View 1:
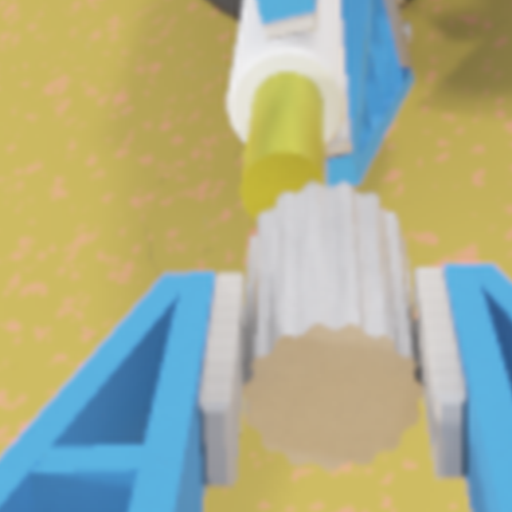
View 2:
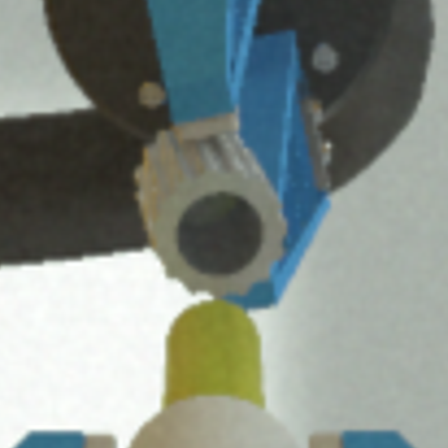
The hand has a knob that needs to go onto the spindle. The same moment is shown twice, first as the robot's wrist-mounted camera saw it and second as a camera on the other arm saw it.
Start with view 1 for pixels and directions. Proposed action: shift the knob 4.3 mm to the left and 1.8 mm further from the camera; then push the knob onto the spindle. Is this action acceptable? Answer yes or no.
No. Tilt the knob's tail end 8° nearer to the camera, pivoting on its leading end. Then make that move, and slide it straight on.
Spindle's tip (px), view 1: [283, 191]
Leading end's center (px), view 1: [327, 250]
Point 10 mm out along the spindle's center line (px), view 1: [281, 234]
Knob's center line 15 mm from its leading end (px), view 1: [331, 356]
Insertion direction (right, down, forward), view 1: [-0.03, -0.27, 0.96]
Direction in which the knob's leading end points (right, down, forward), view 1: [-0.03, -0.40, 0.92]
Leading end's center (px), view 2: [220, 234]
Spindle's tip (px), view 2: [213, 343]
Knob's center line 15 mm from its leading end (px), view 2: [201, 192]
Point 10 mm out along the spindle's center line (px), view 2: [213, 302]
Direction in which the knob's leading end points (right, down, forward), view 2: [0.13, 0.24, -0.96]
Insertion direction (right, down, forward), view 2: [0.00, 0.26, -0.97]
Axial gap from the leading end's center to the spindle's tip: 17.0 mm
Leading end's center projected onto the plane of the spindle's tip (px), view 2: [220, 297]
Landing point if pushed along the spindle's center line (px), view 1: [325, 175]
